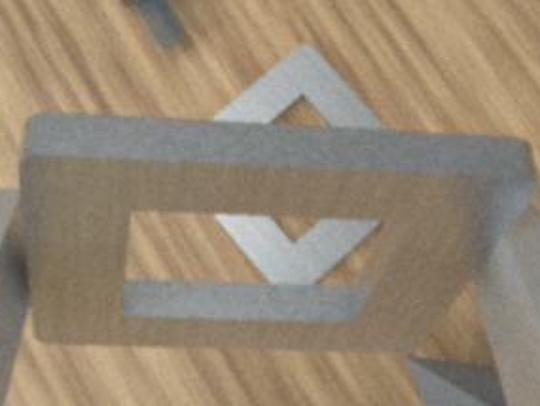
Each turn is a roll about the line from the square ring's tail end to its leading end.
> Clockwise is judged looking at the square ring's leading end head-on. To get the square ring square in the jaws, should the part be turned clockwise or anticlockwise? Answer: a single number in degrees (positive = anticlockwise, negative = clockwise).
-7.8

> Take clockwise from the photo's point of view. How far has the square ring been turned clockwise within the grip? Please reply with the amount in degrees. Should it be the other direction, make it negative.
7.8
